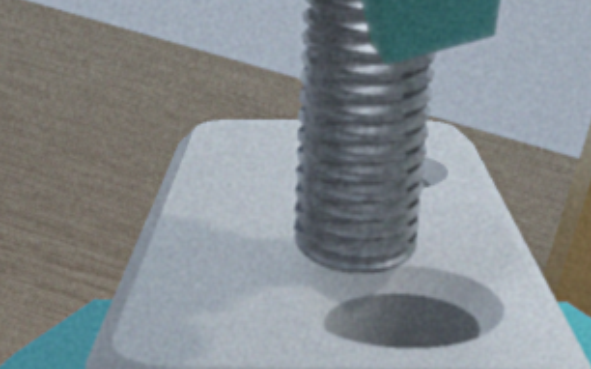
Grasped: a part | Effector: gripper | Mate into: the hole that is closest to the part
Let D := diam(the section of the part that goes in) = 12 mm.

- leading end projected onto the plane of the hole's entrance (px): [354, 262]

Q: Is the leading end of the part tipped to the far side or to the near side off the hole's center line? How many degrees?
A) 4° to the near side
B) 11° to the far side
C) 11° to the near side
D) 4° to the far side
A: B

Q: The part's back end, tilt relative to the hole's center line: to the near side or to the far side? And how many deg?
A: 11° to the near side

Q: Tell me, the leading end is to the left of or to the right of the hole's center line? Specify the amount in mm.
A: 4.3 mm left

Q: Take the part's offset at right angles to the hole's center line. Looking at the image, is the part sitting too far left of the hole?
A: Yes
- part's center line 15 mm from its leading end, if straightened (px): [357, 87]
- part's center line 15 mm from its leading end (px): [365, 97]

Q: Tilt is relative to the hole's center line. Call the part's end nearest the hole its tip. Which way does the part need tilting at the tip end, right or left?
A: Right

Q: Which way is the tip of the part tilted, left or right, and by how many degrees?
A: Left, 3 degrees
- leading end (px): [355, 241]

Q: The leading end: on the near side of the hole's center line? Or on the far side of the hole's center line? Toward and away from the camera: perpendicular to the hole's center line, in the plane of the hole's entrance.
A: far side

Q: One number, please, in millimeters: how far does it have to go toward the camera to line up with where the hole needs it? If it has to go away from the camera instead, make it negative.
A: +9.1 mm
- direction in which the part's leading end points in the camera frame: [-0.04, 0.92, 0.38]
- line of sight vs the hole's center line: 66°
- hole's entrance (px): [401, 303]
